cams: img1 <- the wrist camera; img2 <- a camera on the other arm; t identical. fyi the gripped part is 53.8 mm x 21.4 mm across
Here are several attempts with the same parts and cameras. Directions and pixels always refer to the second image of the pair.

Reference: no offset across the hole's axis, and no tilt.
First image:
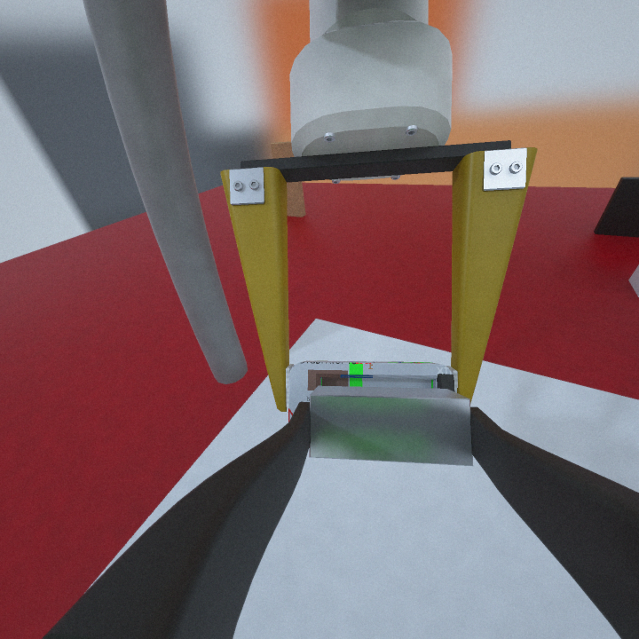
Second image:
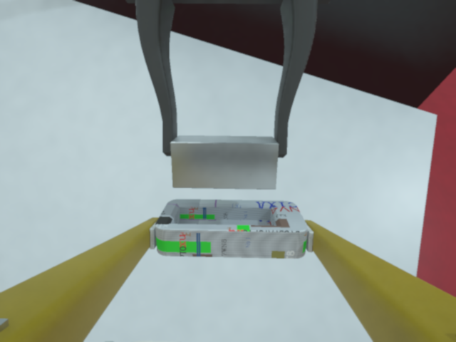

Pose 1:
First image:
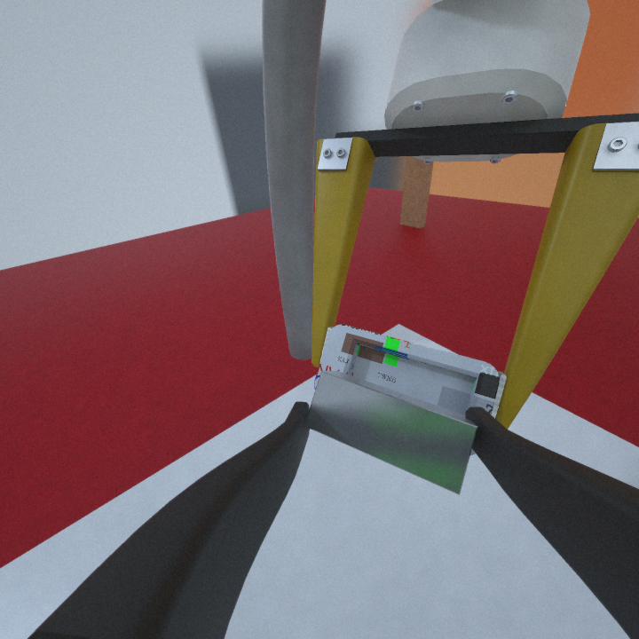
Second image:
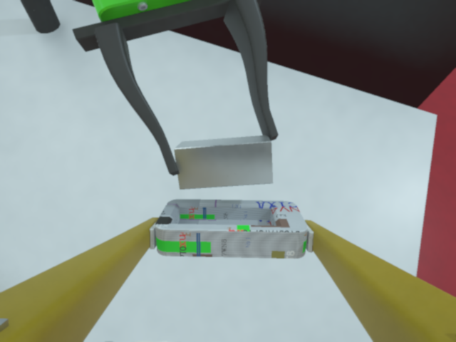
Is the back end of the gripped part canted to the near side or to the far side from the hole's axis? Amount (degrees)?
0.0°
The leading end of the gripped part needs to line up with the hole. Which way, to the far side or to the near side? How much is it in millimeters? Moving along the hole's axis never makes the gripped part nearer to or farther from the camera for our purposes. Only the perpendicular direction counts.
13.9 mm to the near side
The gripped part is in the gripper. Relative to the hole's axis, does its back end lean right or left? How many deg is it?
5.3° left
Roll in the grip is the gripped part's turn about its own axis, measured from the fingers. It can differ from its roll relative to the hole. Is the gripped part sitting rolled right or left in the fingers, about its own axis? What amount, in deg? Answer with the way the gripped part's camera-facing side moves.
17.6° left
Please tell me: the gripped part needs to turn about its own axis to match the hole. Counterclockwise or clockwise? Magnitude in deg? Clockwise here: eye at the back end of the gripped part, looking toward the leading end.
0.7° counterclockwise

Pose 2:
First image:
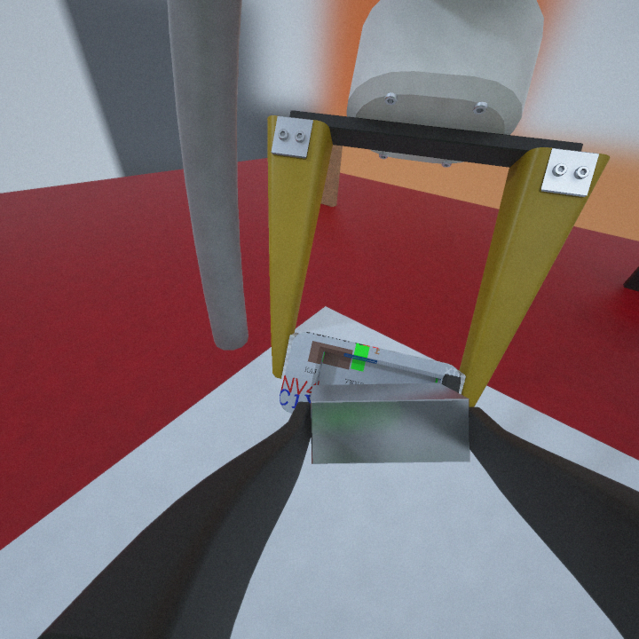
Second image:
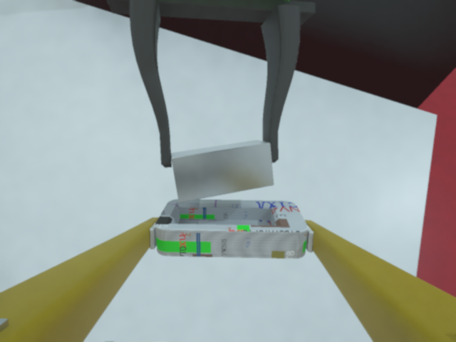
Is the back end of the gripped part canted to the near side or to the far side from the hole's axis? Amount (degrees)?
4.4° to the far side
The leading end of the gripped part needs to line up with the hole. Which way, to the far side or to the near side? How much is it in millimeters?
5.9 mm to the near side
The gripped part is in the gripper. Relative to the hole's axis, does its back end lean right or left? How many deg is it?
7.7° left
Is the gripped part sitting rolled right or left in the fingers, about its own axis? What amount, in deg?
0.6° right
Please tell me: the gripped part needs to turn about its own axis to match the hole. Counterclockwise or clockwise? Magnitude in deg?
13.7° clockwise

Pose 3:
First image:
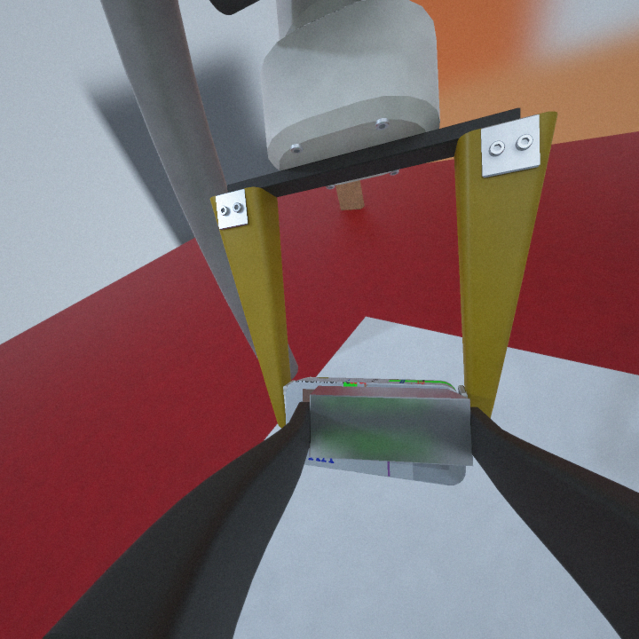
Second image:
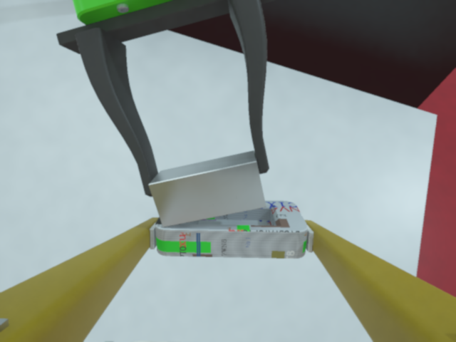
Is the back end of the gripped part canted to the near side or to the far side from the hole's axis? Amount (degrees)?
0.8° to the near side
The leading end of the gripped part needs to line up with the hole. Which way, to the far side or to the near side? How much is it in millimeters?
8.4 mm to the far side
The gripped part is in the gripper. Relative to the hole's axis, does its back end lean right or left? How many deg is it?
13.9° left
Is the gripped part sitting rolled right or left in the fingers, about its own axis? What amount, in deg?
0.0°
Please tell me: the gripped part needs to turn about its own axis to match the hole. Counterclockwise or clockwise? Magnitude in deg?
1.3° counterclockwise

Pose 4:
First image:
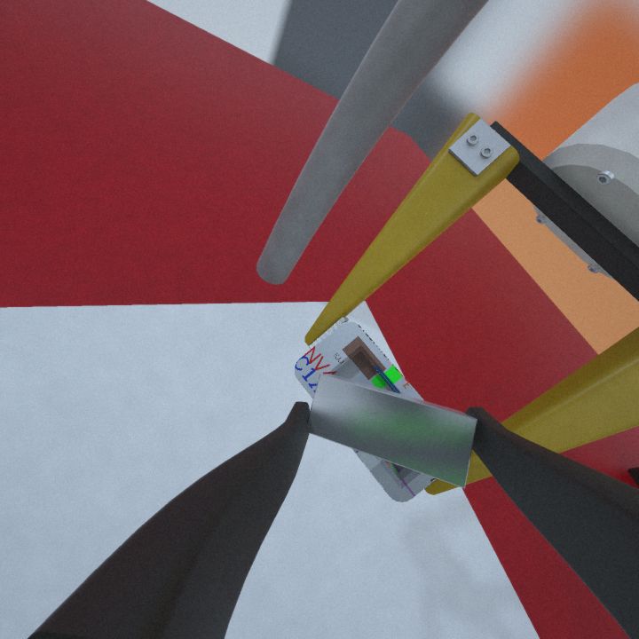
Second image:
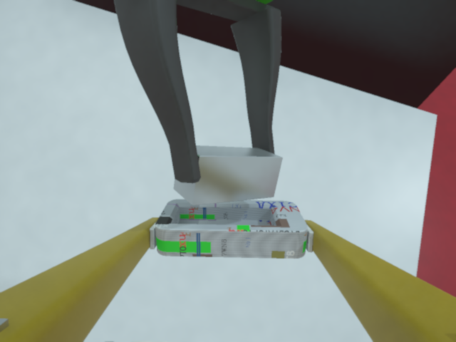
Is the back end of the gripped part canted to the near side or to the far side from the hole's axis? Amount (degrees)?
1.3° to the far side
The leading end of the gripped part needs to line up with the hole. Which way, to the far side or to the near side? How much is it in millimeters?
2.6 mm to the far side
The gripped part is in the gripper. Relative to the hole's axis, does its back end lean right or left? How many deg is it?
9.1° right
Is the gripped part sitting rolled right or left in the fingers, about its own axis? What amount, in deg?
14.5° left
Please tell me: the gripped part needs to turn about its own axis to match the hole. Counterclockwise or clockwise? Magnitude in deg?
35.9° clockwise

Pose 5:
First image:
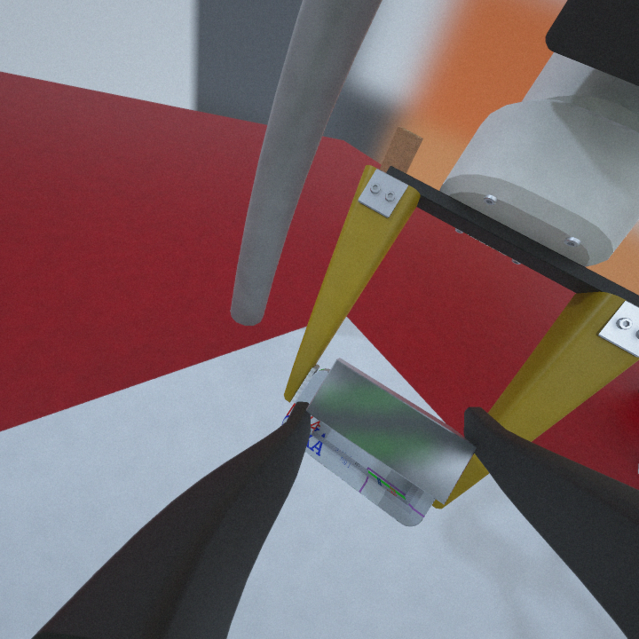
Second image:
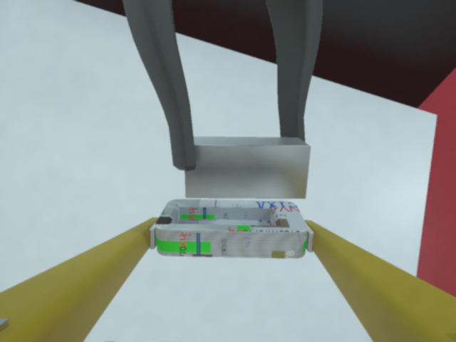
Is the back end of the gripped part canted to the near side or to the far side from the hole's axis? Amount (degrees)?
0.2° to the far side
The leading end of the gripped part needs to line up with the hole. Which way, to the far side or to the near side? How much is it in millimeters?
20.3 mm to the far side
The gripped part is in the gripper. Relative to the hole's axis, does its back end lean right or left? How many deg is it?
0.2° right
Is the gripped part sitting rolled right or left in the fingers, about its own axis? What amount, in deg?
31.3° left
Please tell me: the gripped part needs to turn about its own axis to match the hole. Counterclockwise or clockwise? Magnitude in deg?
1.9° clockwise
